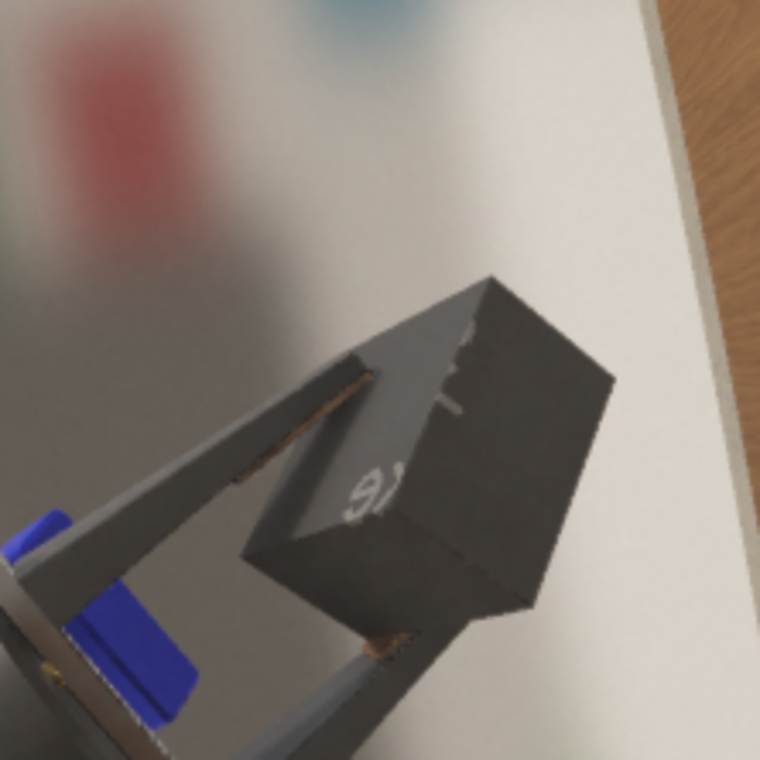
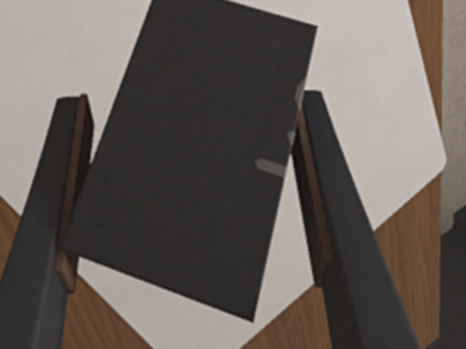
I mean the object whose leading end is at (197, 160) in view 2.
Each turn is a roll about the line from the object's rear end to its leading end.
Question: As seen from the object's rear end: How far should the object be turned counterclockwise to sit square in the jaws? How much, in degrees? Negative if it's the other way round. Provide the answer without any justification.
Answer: 19
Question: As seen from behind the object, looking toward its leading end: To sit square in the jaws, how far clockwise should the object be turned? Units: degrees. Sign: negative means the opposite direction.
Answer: -19
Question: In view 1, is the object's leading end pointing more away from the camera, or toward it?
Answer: Toward
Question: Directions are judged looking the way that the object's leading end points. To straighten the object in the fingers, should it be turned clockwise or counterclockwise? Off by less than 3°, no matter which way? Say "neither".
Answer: Counterclockwise
